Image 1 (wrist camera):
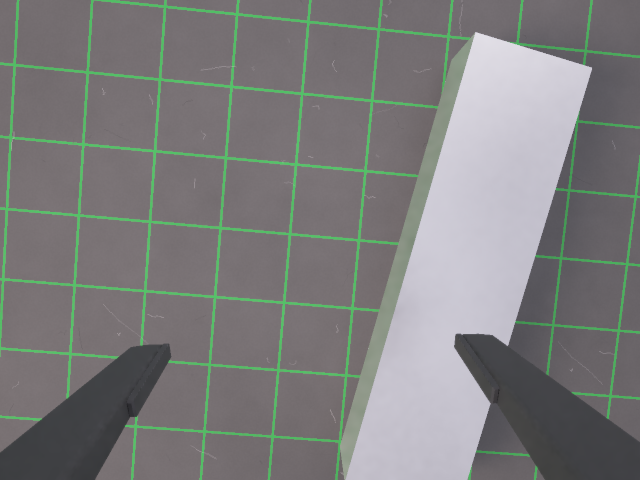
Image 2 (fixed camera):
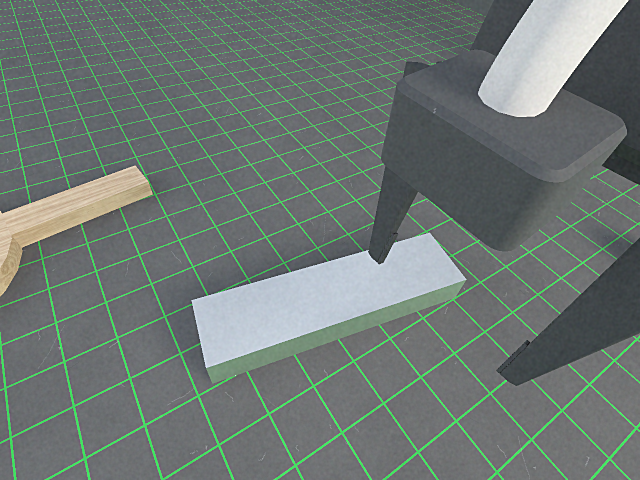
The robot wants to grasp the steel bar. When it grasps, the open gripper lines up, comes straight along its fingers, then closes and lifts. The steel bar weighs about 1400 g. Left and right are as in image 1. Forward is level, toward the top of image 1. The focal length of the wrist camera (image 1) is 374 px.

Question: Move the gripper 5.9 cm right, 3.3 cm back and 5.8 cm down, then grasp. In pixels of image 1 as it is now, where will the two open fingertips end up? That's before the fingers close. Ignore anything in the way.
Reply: (365, 379) and (537, 373)

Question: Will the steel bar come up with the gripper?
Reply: No

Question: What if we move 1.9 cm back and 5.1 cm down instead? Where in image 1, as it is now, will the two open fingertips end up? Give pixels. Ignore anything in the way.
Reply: (220, 352) and (404, 346)

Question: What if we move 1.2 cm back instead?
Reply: (171, 395) and (453, 384)

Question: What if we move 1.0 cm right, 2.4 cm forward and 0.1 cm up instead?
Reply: (207, 255) and (495, 247)

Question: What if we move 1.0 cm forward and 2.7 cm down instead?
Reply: (201, 291) and (423, 284)

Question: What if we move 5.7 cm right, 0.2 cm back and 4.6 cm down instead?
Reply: (365, 313) and (553, 307)

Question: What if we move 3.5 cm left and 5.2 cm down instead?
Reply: (130, 305) and (316, 299)

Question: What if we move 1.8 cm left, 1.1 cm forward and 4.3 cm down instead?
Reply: (163, 279) and (361, 274)
